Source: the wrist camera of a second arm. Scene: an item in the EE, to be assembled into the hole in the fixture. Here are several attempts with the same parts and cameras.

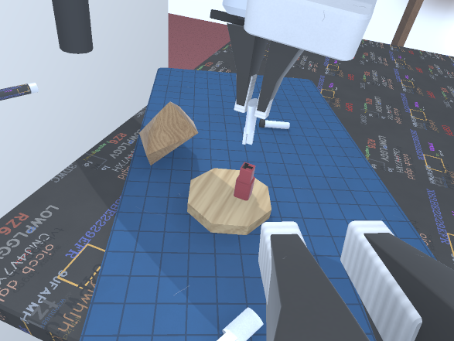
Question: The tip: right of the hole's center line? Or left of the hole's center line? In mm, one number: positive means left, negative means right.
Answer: +4.0

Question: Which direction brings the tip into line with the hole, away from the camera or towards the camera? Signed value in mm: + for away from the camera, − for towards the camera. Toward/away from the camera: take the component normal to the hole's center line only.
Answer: +4.8

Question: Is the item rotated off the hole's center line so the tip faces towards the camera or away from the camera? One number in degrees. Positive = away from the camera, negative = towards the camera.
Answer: +2

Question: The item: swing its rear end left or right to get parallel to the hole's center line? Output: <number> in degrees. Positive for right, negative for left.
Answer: +2

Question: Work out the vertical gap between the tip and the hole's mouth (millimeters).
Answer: 28.6 mm

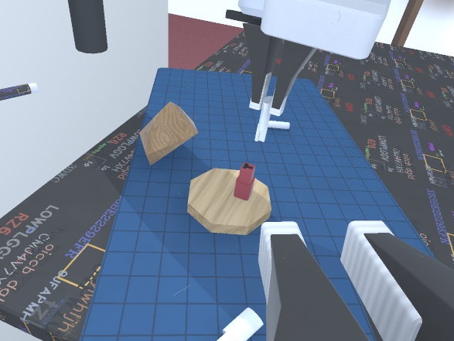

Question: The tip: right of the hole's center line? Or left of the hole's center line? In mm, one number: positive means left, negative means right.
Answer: -5.9

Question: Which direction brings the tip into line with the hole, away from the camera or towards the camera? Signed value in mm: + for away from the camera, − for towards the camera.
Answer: -3.0

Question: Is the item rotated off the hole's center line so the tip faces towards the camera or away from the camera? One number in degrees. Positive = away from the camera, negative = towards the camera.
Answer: 0

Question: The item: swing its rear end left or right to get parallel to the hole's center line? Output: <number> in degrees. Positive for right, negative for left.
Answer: 0

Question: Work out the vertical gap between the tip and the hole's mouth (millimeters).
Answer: 29.0 mm

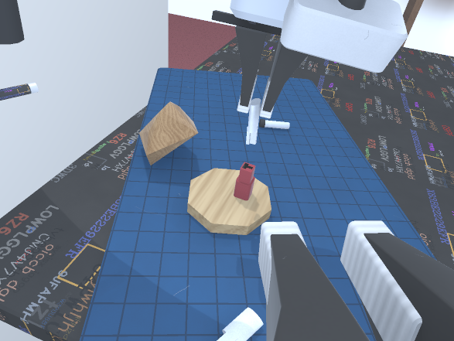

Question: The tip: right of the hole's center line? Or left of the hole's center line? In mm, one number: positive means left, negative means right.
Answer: +1.0

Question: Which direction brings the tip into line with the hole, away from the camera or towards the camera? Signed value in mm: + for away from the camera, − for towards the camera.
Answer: +1.1

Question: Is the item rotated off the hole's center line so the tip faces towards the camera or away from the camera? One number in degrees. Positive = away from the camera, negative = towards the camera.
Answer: -1

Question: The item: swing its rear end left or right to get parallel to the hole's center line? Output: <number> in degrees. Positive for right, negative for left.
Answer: +5

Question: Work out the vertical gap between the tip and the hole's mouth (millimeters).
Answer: 26.9 mm

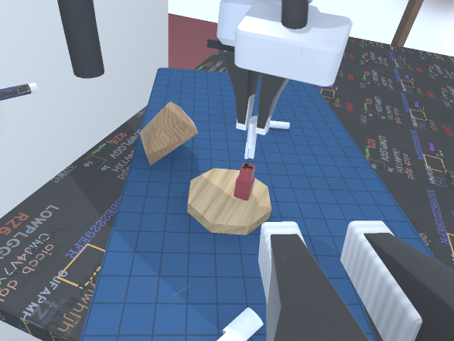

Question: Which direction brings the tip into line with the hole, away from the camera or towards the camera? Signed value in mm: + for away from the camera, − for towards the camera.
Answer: -3.2

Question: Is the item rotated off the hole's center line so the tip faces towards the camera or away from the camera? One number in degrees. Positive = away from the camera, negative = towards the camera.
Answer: -1

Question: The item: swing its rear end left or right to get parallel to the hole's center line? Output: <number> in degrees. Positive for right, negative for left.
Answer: +4

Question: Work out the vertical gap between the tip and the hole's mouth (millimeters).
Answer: 8.5 mm
